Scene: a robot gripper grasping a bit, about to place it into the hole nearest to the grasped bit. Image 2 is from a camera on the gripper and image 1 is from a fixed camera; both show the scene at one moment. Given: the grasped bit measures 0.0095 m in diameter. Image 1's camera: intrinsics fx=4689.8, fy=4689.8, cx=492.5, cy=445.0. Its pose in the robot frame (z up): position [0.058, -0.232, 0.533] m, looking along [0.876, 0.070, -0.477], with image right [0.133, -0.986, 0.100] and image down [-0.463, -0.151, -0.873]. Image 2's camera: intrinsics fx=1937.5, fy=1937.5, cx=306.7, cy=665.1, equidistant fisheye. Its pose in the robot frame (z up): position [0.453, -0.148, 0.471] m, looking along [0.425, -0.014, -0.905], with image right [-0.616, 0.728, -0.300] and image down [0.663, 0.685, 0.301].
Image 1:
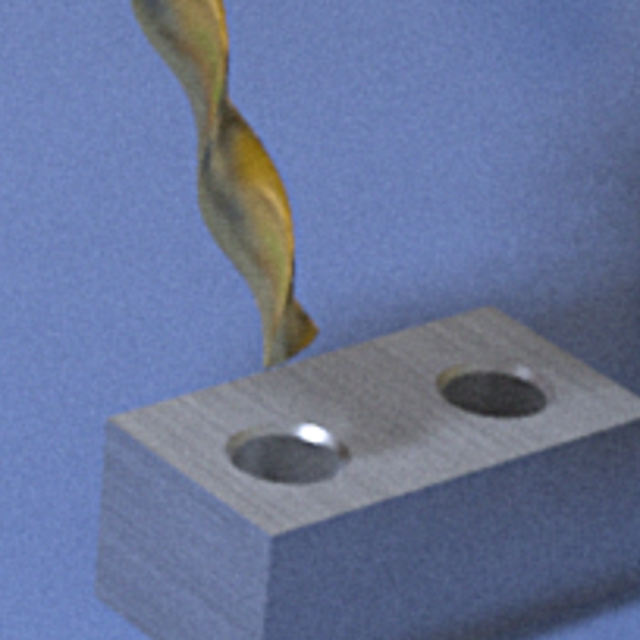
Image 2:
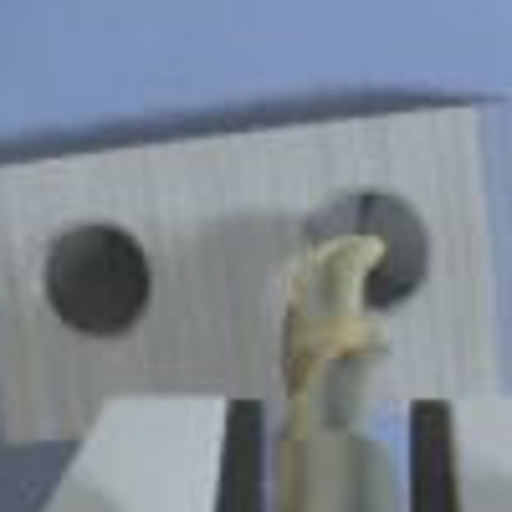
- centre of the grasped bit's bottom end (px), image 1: x=291, y=347
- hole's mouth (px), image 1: x=287, y=453
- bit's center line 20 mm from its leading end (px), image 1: x=236, y=180
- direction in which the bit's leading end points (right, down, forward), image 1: [0.27, 0.87, 0.41]
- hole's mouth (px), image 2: x=366, y=252
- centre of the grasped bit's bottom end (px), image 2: x=337, y=263
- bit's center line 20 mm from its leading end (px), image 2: x=336, y=349
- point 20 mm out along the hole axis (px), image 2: x=305, y=275
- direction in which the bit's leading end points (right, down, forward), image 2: [0.01, -0.54, 0.84]
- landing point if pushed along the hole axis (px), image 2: x=376, y=248
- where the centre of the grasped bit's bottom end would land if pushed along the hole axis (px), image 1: x=281, y=456
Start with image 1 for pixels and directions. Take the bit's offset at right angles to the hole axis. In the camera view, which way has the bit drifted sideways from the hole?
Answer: To the left
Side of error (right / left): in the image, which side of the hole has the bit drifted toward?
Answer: Left
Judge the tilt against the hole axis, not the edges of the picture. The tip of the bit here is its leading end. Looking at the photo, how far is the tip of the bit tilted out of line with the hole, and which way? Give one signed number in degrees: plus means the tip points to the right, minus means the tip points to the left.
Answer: 22°
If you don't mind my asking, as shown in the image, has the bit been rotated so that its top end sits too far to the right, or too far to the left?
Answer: Its top end sits 22° too far to the left.
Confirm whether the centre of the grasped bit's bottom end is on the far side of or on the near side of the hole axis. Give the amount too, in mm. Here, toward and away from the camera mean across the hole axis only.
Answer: 0.9 mm to the near side
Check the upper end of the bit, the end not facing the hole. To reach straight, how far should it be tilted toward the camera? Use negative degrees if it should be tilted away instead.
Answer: 4°
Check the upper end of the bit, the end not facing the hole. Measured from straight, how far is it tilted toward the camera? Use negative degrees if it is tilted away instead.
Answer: -4°
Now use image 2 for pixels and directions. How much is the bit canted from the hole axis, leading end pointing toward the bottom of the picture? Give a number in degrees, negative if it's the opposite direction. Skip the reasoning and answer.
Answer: -20
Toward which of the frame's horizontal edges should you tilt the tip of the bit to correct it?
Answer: Toward the bottom edge
